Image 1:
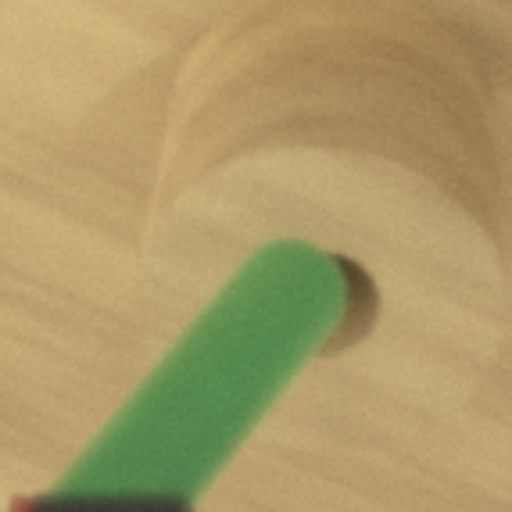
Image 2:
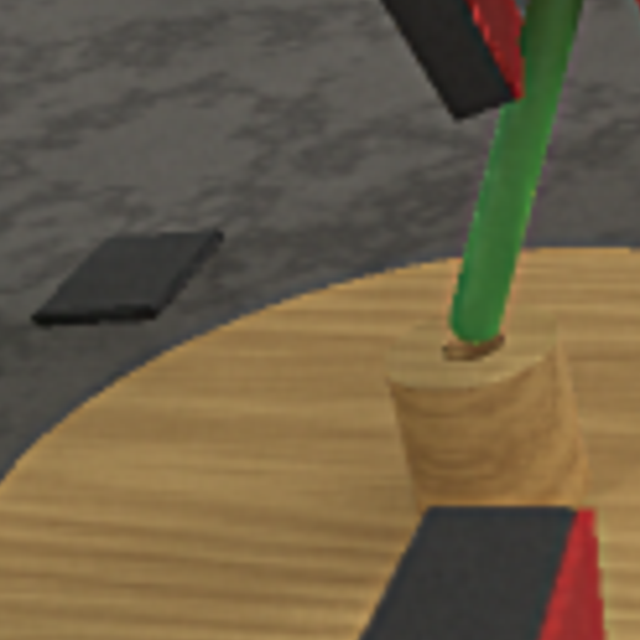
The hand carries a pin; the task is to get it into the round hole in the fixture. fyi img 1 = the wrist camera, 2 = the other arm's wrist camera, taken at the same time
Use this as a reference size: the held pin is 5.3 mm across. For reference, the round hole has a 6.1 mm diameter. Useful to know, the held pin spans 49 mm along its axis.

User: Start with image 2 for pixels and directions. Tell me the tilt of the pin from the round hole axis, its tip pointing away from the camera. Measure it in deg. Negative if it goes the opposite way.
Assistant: -4

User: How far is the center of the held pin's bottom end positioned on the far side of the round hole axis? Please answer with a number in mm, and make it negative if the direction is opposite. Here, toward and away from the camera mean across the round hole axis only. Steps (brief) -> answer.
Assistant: Image 2: tip at [469, 342], round hole at [472, 345]
Image 1: tip at [314, 262], round hole at [318, 304]
Let g be the gap along the axis, d the offset away from image 2's camera, and s the offset to the right in image 2
s ≈ -0.2 mm
In image 2 it looks 0.4 mm out along the axis: 0.89 g + 0.45 d = 0.4
In image 1 it looks -2.0 mm out along the axis: 0.55 g + 0.83 d + 0.12 s = -2.0
Solving: g = 2.5 mm, d = -4.0 mm
Answer: -4.0
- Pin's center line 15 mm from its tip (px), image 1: [158, 453]
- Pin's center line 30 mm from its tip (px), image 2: [540, 60]
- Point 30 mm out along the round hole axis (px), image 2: [413, 77]
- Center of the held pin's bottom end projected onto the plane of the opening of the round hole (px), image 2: [474, 363]
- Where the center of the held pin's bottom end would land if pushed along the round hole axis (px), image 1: [316, 235]
